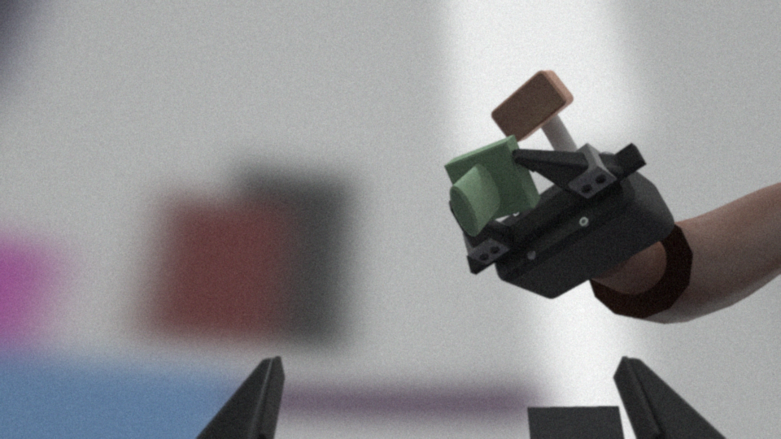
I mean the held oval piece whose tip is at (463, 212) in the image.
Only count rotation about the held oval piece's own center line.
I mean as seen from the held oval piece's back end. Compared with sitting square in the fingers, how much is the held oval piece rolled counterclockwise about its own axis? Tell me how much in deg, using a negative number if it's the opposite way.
17
